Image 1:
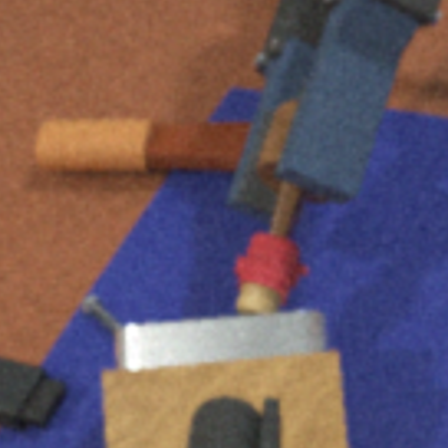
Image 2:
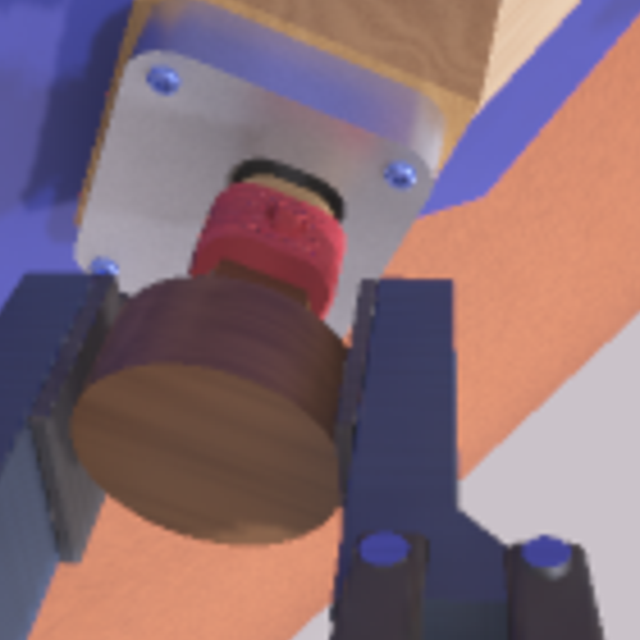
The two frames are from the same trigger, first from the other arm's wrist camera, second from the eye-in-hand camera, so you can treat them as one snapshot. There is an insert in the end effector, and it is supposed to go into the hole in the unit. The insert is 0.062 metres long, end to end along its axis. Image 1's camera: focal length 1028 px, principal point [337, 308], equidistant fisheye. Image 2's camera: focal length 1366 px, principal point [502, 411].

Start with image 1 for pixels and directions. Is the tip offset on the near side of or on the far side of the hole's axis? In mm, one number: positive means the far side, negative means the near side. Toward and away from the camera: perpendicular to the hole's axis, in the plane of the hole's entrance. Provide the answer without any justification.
-0.2
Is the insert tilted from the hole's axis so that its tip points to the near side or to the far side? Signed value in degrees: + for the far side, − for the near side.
-1
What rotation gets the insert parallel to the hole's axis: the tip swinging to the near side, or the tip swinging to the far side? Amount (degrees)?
1° to the far side
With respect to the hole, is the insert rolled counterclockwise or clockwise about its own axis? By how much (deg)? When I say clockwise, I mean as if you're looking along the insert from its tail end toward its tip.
0°
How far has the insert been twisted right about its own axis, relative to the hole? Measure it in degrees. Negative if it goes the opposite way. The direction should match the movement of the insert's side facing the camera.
0
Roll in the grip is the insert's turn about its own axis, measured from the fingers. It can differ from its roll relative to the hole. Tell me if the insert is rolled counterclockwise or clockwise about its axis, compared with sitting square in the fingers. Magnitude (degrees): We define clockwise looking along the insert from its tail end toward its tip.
24° clockwise
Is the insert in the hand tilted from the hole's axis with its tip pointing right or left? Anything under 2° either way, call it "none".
Left
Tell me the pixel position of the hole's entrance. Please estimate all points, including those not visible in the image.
[255, 328]
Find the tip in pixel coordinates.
[254, 316]
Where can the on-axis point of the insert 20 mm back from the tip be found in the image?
[275, 252]
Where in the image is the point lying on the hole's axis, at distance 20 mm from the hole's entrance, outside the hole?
[250, 260]
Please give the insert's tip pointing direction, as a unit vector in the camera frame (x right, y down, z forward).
[-0.27, 0.94, -0.22]
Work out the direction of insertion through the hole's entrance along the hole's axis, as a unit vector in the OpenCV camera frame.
[0.09, 0.98, -0.19]
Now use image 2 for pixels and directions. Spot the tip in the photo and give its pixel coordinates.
[282, 213]
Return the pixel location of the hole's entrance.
[286, 197]
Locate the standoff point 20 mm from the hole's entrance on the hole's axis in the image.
[256, 296]
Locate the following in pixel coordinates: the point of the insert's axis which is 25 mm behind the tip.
[257, 296]
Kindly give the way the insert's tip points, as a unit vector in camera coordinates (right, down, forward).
[0.00, -0.58, 0.82]
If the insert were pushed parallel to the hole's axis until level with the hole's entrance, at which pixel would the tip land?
[287, 197]
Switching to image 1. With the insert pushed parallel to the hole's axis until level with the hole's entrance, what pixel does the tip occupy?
[255, 328]
